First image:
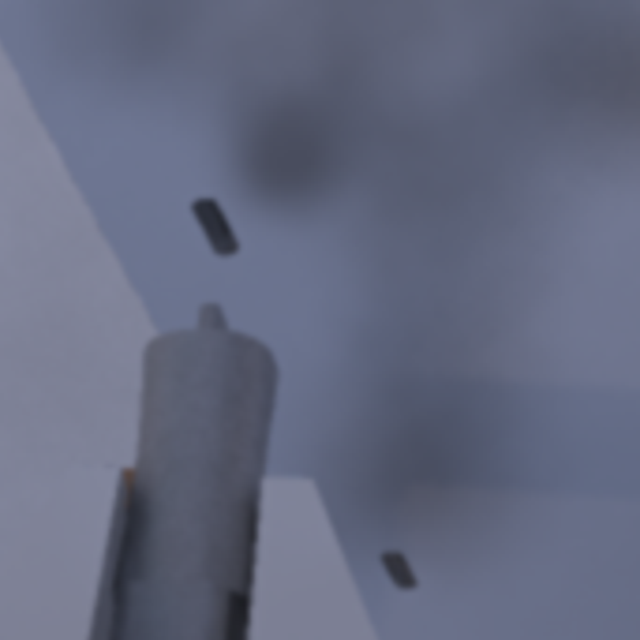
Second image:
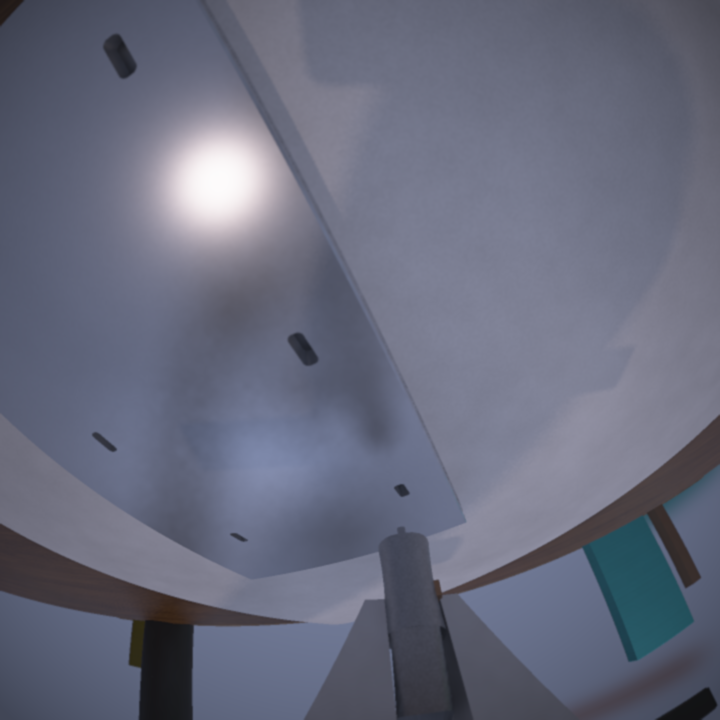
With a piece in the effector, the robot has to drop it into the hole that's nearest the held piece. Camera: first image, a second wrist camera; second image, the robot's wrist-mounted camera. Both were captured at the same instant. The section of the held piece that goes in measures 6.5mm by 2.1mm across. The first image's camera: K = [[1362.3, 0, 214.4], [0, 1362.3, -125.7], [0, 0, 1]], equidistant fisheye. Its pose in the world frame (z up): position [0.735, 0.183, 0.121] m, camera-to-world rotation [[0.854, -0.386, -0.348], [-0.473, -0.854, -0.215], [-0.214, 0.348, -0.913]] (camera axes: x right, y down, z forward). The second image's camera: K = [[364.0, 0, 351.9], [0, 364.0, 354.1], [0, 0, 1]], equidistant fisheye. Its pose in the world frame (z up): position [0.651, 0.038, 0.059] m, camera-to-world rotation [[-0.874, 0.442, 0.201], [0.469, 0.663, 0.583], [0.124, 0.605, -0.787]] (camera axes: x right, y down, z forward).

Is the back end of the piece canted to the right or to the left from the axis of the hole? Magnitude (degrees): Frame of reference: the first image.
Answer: 11° right
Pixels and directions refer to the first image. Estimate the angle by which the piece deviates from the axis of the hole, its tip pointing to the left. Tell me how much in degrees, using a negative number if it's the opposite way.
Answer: 11
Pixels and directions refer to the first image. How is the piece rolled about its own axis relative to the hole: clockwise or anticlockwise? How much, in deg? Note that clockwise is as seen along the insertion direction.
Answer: 16° clockwise
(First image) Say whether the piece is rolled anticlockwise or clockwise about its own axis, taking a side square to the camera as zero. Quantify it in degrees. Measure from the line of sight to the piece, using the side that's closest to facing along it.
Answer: 15° anticlockwise
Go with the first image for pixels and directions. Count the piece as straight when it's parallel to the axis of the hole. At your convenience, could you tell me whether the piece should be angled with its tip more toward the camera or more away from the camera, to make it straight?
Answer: Away
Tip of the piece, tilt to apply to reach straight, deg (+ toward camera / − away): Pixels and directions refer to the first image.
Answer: -14°
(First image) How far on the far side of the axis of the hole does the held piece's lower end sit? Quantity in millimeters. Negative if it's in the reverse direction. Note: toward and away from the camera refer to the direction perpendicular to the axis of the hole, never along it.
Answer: 0.2
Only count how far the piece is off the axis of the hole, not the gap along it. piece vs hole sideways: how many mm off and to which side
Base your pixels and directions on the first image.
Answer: 3.2 mm, right
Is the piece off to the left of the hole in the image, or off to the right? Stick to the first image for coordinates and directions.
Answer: It's off to the right.
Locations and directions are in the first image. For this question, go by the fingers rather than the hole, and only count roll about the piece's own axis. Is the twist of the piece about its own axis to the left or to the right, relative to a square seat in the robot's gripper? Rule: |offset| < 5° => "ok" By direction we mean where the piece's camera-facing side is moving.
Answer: left
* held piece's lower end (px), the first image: (216, 321)
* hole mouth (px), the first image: (215, 227)
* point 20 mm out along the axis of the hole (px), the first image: (168, 351)
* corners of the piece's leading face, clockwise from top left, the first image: (198, 303), (220, 302), (233, 339), (212, 340)
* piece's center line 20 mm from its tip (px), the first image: (196, 510)
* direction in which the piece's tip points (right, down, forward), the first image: [0.08, -0.61, 0.79]
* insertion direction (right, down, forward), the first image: [0.21, -0.35, 0.91]
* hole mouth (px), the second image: (402, 490)
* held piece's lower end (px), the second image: (401, 534)
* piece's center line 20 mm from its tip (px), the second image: (410, 601)
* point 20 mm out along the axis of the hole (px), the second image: (418, 556)
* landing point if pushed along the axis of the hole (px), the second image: (391, 490)
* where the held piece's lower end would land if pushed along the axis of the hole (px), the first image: (244, 239)
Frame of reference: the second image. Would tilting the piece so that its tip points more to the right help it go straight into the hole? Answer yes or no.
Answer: no
